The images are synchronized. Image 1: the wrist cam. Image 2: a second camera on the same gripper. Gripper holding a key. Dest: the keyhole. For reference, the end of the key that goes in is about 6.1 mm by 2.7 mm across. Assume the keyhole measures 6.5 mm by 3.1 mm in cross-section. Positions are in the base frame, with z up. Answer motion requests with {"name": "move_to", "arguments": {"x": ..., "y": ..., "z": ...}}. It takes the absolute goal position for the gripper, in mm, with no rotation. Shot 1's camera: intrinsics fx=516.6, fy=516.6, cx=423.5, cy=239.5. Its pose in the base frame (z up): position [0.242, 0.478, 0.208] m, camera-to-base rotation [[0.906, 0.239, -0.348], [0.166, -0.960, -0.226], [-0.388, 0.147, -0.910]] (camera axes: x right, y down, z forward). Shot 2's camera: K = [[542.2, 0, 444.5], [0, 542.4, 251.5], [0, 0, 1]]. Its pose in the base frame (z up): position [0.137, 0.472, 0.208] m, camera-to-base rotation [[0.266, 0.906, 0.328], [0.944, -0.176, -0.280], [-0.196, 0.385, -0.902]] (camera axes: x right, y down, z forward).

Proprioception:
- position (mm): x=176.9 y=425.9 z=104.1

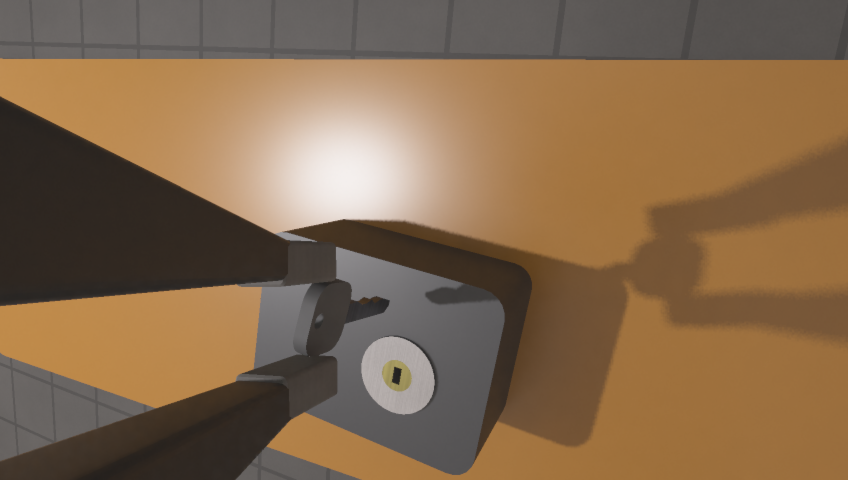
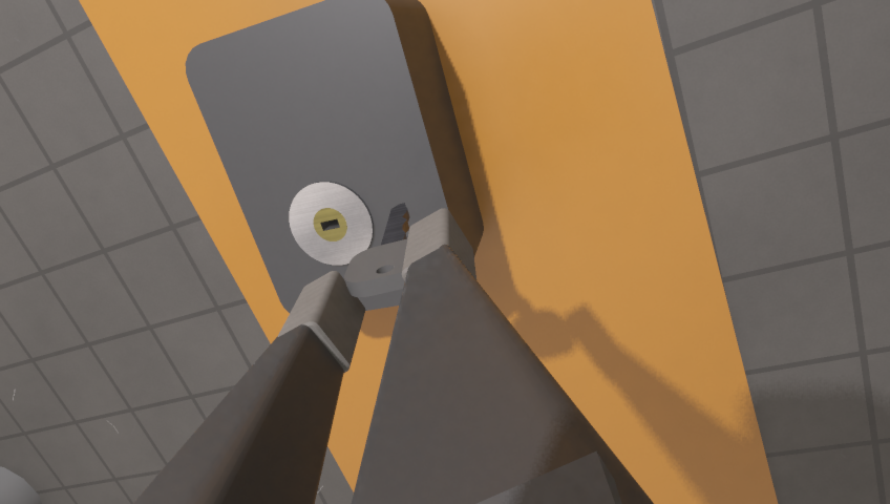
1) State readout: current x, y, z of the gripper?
x=176.9 y=425.9 z=104.1
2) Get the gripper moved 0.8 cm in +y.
{"name": "move_to", "arguments": {"x": 176.9, "y": 433.9, "z": 104.1}}
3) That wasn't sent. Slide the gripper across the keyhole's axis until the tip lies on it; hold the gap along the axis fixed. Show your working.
Now at x=176.9 y=425.9 z=104.1
Move by x=3.6 y=-31.2 z=0.0
x: 176.9 + 3.6 = 180.5
y: 425.9 - 31.2 = 394.7
z: 104.1 + 0.0 = 104.1
Answer: {"name": "move_to", "arguments": {"x": 180.5, "y": 394.7, "z": 104.1}}
